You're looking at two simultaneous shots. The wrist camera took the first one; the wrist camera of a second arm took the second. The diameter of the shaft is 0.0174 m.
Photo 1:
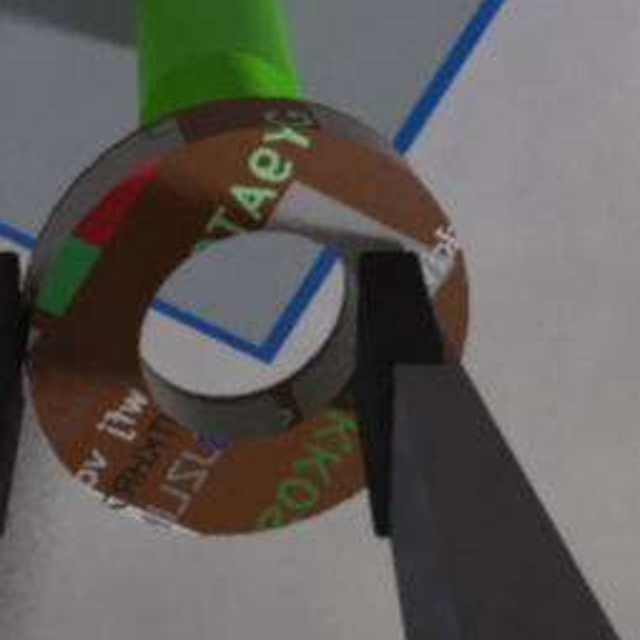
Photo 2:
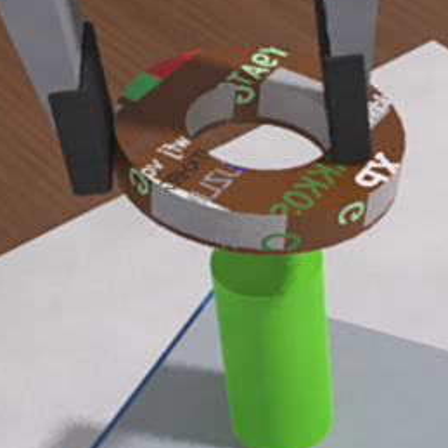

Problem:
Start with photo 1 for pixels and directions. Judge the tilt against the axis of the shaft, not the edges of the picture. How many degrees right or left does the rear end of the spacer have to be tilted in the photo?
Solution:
9° left.
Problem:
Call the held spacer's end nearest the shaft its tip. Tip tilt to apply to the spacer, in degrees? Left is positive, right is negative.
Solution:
-9°
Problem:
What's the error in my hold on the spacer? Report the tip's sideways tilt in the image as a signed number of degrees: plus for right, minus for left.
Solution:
-9°
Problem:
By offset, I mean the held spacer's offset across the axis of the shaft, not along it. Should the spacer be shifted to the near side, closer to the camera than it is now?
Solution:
Yes
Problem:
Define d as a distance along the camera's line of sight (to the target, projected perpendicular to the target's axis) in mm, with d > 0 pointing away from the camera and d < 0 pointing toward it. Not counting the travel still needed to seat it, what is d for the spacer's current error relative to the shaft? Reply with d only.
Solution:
5.9
